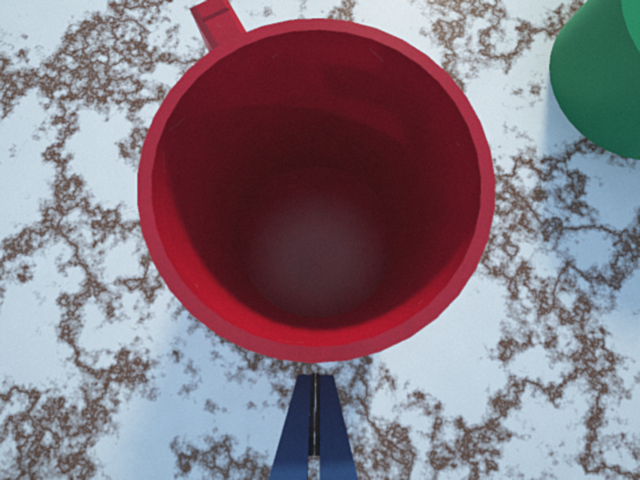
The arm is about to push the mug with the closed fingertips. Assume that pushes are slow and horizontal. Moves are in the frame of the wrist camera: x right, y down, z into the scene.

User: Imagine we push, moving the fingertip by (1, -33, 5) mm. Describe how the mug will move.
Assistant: It slides along with almost no turn.

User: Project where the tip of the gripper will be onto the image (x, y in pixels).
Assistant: (317, 288)

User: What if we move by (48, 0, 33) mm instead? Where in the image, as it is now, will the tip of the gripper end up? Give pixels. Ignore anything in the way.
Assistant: (421, 352)
